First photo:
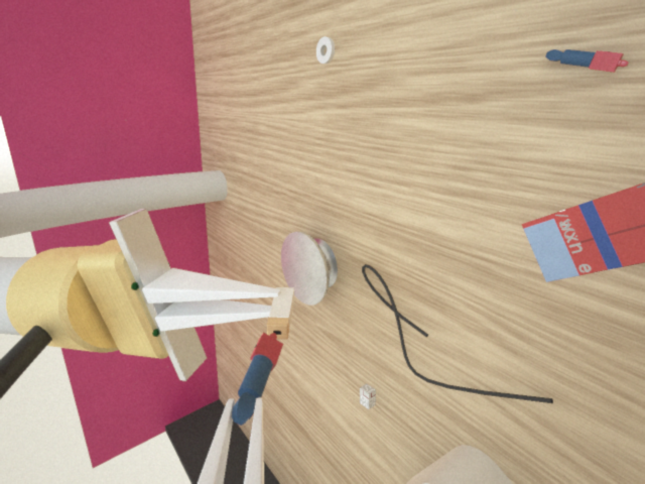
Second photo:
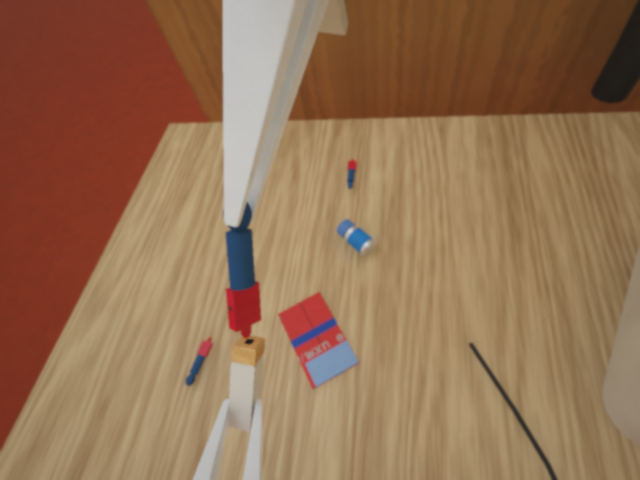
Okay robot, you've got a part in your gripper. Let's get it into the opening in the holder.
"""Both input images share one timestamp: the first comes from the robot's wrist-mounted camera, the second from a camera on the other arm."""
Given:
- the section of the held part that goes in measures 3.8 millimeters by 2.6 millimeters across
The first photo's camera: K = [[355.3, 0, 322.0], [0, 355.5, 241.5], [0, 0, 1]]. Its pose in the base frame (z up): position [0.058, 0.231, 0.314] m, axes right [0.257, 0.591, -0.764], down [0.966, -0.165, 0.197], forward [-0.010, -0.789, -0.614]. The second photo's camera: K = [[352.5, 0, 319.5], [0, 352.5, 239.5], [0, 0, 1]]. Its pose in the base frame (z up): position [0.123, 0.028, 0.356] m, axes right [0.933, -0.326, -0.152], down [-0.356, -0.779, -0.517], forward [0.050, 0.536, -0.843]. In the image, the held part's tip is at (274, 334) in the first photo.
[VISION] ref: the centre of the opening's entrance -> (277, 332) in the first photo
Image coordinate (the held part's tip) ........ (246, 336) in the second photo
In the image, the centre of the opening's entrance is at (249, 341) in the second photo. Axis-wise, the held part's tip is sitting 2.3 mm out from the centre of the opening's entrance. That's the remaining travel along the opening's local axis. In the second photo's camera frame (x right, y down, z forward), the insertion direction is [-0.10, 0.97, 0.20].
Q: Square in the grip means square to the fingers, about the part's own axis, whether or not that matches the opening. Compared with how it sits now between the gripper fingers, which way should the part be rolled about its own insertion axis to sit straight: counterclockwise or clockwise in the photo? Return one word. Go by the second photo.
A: counterclockwise

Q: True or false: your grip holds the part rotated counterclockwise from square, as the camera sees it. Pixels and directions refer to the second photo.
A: False

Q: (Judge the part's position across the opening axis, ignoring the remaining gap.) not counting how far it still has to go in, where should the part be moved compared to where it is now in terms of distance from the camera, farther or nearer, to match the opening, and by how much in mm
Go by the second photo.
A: farther, 0.8 mm

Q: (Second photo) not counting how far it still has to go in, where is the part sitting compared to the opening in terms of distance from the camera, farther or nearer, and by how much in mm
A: nearer, 0.8 mm

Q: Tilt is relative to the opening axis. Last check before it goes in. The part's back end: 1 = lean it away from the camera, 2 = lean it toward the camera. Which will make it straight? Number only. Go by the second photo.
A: 1

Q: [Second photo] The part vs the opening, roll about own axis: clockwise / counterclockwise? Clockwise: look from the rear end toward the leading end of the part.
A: Clockwise

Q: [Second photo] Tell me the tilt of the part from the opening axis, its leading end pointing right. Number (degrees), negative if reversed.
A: +7

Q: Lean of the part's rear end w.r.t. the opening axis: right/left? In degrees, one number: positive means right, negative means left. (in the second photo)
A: -7

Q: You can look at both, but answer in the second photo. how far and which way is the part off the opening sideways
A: 1.1 mm left

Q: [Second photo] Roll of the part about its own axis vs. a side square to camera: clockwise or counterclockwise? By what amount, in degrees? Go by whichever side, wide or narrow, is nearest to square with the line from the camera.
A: Hard to tell from this view: somewhere between 2° counterclockwise and 45° counterclockwise. A closer look or another angle would help.
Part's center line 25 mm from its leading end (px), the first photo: (259, 370)
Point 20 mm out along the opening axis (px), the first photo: (270, 363)
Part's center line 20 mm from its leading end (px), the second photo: (242, 284)
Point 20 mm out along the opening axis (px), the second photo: (252, 289)
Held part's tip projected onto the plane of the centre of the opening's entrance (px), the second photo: (246, 342)
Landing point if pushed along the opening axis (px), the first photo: (274, 331)

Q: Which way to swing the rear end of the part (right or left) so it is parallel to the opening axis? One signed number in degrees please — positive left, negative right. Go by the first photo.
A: -6

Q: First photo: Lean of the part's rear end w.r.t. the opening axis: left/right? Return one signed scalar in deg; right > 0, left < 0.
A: -6
